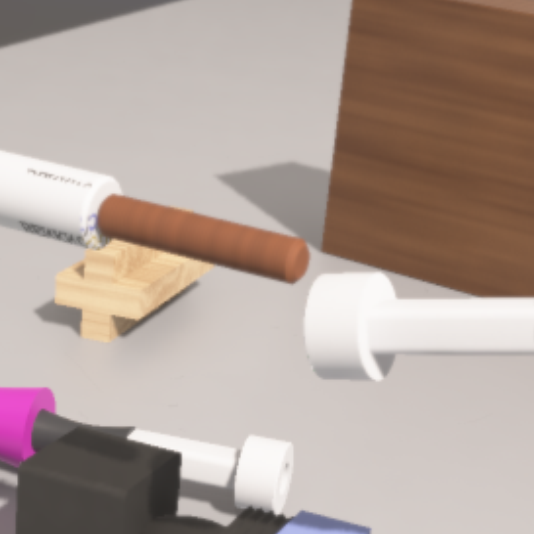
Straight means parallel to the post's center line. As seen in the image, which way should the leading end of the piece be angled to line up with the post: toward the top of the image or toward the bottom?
top
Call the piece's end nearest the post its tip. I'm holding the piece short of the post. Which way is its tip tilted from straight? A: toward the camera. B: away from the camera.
B
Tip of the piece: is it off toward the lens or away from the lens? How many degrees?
Away from the lens, 2°
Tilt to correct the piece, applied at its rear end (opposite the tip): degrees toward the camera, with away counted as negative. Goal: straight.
-2°
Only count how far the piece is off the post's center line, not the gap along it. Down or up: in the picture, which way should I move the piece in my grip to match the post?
up
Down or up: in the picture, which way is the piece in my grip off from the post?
down
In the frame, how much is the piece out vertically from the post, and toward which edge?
7.7 mm, toward the bottom edge
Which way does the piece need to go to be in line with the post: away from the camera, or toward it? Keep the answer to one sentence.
It needs to go toward the camera.
